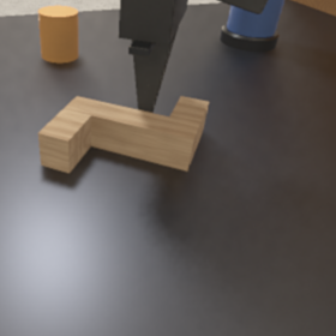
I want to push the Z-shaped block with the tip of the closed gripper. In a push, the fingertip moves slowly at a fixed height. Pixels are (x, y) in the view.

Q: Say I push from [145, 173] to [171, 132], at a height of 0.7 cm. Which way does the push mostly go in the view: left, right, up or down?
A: up

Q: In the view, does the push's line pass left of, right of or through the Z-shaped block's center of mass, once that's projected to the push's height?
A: Right of it

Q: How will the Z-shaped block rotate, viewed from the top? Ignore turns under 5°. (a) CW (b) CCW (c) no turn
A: b
